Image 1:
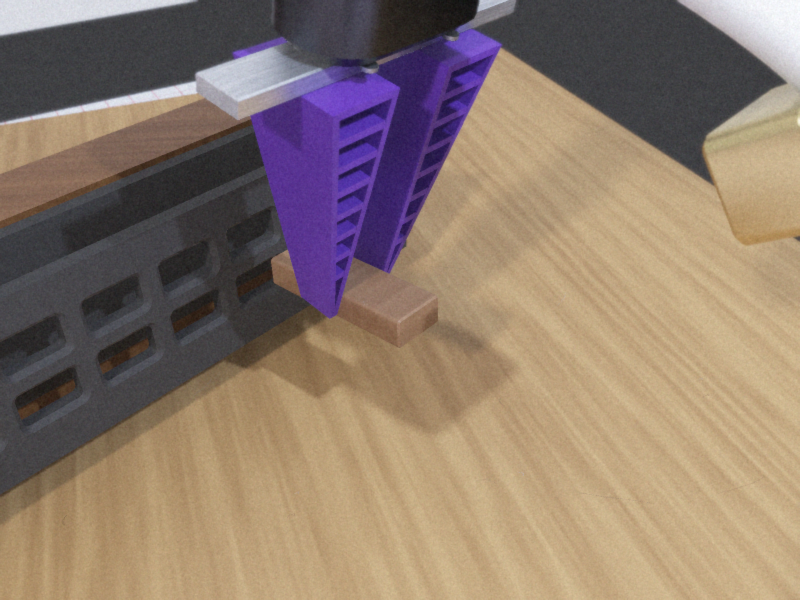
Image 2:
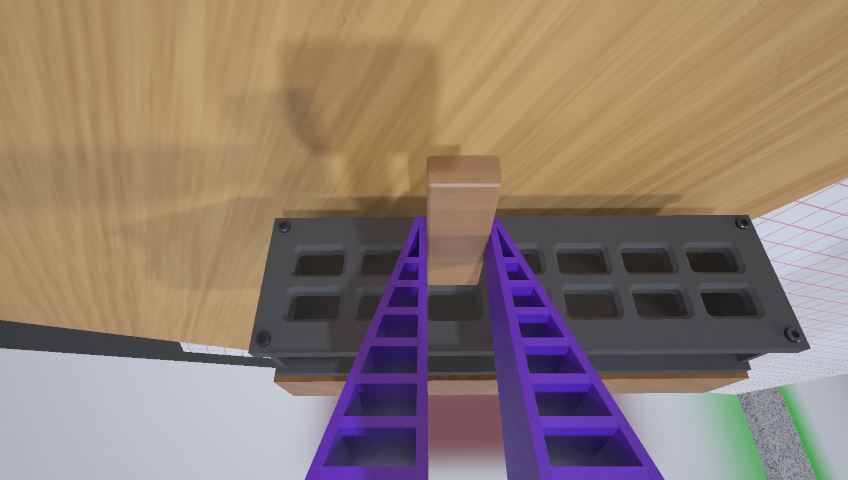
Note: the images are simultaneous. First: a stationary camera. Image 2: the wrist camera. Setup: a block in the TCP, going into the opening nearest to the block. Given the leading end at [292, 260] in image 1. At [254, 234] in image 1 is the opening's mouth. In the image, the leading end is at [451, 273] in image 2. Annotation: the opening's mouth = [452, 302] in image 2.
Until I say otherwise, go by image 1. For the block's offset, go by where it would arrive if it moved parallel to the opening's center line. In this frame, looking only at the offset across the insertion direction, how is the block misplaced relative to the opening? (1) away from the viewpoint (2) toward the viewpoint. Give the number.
1
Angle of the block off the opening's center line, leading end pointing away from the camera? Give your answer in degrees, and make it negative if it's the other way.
-1
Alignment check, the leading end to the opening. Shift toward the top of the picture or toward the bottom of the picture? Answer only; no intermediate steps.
Up
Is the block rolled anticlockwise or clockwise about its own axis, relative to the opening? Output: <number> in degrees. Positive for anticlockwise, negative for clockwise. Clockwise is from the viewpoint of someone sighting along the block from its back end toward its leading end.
0
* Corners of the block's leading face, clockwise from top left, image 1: [271, 259], [309, 238], [312, 260], [274, 282]
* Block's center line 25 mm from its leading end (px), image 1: [338, 282]
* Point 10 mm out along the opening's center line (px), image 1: [271, 242]
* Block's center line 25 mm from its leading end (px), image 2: [455, 240]
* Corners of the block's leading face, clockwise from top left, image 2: [427, 262], [474, 262], [476, 284], [427, 284]
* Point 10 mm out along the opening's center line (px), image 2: [454, 293]
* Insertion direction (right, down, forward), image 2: [0.00, 0.50, 0.87]
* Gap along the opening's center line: 19.3 mm
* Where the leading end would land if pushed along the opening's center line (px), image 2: [449, 291]
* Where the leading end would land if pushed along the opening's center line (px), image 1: [258, 244]
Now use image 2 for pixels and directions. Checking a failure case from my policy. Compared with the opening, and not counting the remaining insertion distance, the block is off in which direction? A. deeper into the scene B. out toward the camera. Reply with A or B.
A
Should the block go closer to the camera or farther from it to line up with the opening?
Closer
